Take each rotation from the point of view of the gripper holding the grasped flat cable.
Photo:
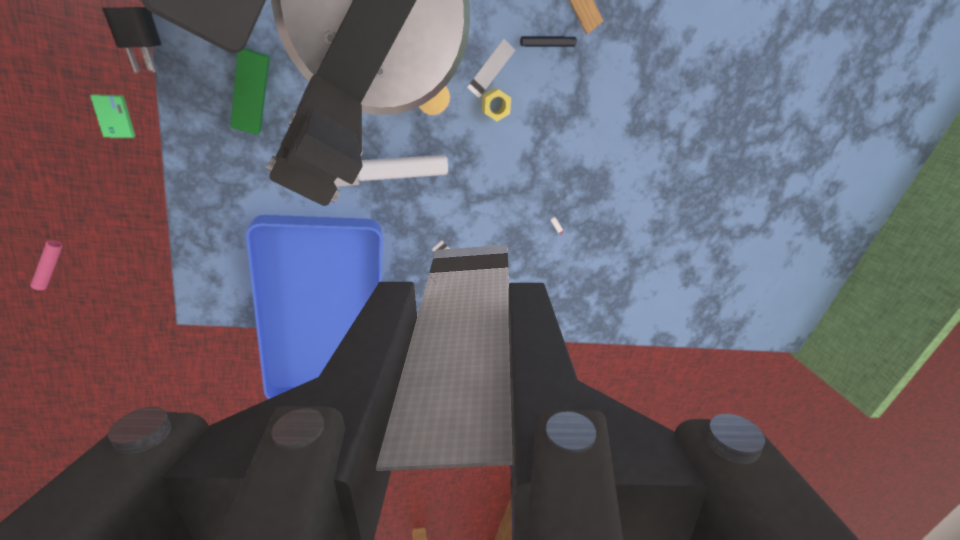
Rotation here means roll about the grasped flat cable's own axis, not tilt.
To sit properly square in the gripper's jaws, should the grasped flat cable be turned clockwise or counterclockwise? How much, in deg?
Clockwise, 5.1°
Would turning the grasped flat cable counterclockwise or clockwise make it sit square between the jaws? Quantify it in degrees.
Clockwise, 5.1°
